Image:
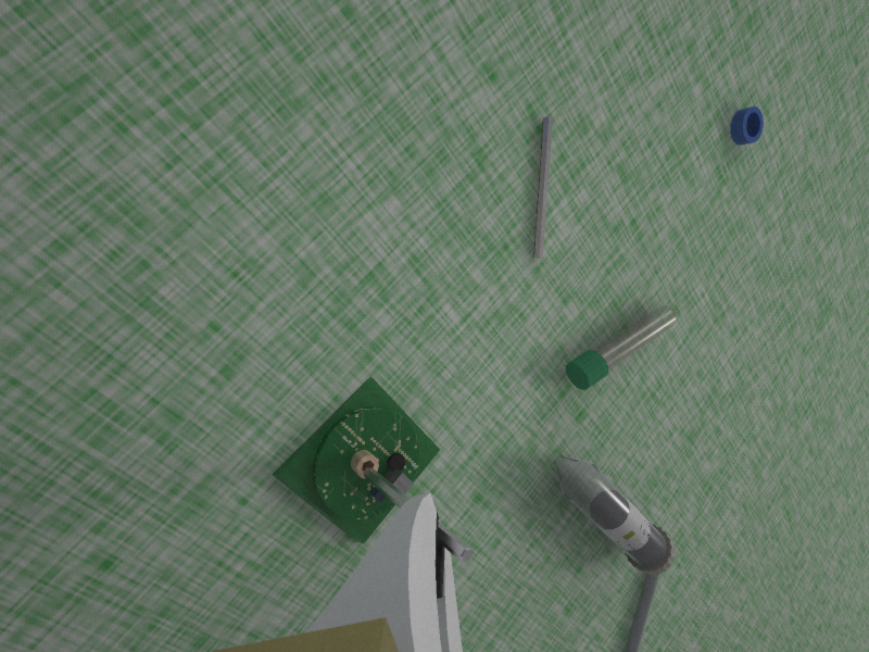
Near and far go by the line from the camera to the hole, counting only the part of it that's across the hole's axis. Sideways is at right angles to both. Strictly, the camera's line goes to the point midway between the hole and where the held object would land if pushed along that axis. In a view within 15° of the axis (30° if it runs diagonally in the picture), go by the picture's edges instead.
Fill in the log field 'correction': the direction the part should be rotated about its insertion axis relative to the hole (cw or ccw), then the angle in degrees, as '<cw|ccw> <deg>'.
ccw 23.9
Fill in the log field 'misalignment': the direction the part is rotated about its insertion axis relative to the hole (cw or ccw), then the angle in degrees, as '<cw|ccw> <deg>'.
cw 23.9
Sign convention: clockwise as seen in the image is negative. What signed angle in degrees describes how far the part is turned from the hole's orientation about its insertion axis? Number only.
-23.9
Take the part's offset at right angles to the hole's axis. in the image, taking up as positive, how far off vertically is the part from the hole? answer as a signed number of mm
-1.5 mm
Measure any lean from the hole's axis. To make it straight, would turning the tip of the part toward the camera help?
No
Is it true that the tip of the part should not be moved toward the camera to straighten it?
Yes
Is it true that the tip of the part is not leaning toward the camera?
No
